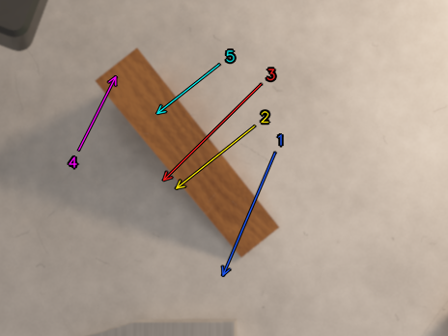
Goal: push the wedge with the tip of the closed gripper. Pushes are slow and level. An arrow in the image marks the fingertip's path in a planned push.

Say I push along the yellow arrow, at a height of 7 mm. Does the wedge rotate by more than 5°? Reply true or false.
true

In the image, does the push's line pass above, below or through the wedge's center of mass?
Below it

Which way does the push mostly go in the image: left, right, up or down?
left
